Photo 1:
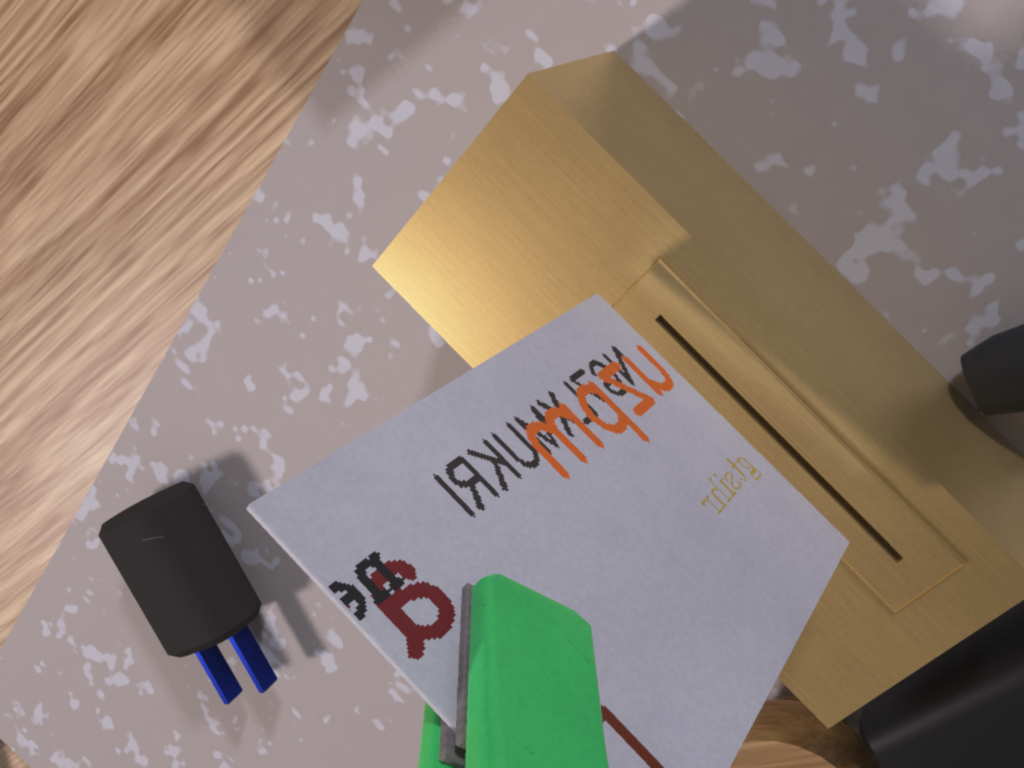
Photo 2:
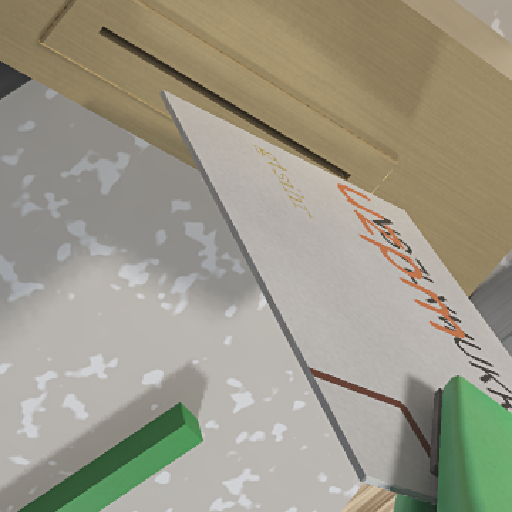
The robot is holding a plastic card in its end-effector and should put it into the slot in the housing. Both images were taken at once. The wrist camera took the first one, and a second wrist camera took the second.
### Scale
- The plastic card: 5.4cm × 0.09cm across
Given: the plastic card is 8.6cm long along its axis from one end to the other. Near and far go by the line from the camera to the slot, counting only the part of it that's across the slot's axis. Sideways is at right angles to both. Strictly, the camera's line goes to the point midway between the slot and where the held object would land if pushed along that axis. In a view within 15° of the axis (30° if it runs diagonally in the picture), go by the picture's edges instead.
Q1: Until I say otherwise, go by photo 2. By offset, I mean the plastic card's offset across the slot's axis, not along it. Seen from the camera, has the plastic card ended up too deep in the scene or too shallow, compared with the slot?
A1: Too deep
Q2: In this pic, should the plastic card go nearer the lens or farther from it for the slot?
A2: Nearer
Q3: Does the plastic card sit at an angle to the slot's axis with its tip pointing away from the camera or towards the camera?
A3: Towards
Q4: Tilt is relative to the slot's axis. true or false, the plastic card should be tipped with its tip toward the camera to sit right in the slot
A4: false
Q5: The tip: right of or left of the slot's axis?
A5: Right
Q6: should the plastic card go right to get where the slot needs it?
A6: no
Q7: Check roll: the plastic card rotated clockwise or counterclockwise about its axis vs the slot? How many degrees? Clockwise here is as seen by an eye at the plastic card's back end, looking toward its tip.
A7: 2 degrees counterclockwise
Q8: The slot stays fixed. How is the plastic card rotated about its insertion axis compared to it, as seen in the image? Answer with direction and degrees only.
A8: counterclockwise 2 degrees
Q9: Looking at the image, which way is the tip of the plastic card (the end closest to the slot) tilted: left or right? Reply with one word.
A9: left
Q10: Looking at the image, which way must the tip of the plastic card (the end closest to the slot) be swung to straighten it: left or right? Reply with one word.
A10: right
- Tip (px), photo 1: (719, 416)
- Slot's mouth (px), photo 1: (778, 438)
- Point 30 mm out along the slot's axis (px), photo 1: (736, 516)
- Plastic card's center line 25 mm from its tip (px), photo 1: (663, 476)
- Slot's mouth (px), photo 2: (233, 108)
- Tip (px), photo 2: (290, 155)
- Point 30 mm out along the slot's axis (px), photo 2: (275, 205)
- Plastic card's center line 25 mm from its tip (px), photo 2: (343, 238)
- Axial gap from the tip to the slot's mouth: 8.5 mm
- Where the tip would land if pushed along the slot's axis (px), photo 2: (278, 130)
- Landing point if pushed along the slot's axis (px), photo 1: (732, 398)
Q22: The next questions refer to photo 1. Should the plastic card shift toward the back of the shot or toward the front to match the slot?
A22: Toward the back
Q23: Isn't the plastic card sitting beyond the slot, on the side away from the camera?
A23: No
